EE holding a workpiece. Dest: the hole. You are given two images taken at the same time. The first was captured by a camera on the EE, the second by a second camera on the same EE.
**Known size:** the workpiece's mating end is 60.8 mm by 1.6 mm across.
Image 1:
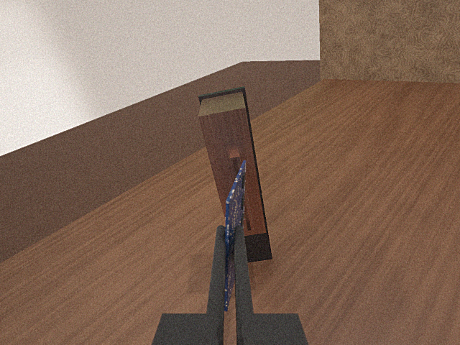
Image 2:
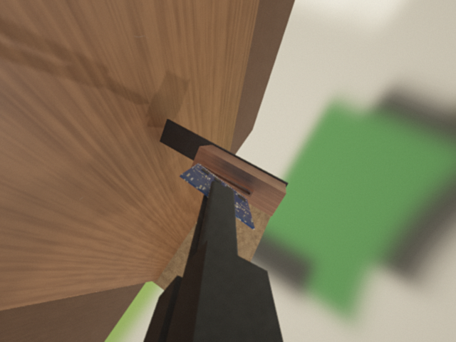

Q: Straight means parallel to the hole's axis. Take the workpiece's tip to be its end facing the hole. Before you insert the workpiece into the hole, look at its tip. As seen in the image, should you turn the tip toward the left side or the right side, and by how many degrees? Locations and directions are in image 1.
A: The left side, 10 degrees
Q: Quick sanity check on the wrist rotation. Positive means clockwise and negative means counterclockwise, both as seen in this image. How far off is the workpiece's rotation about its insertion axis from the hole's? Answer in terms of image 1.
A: 11°
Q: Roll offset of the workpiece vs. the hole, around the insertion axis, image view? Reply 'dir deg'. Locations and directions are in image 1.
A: cw 11
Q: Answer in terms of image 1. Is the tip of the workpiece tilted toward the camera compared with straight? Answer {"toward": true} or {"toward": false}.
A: {"toward": false}
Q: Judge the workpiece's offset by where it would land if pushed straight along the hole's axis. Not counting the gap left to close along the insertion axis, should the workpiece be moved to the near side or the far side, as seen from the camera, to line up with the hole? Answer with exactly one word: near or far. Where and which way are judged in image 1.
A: far
